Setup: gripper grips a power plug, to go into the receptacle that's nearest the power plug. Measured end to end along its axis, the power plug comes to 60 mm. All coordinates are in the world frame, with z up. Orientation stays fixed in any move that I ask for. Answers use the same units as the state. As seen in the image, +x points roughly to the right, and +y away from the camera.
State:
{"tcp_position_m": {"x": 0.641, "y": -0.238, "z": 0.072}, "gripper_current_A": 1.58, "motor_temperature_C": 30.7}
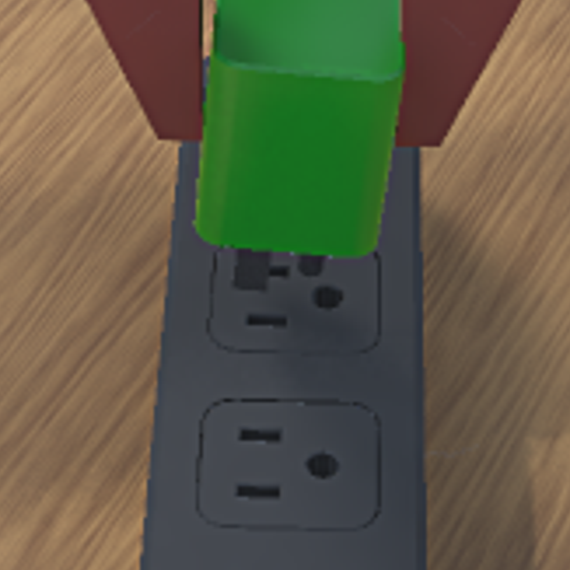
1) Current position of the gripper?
{"x": 0.641, "y": -0.238, "z": 0.072}

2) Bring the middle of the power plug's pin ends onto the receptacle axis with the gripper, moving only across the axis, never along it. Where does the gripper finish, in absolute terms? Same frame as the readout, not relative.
{"x": 0.644, "y": -0.239, "z": 0.072}
